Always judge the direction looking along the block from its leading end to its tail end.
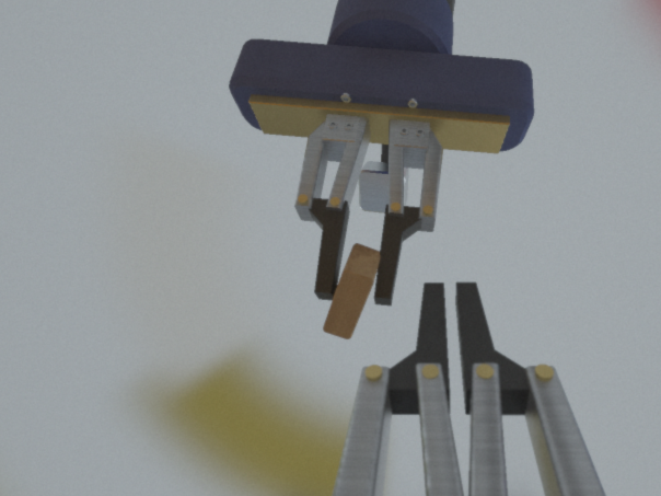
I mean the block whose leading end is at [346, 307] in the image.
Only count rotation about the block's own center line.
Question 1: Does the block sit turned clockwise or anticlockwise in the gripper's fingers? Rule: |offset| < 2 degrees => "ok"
Clockwise
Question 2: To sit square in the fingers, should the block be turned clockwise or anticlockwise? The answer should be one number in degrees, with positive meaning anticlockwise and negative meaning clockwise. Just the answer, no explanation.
17.0
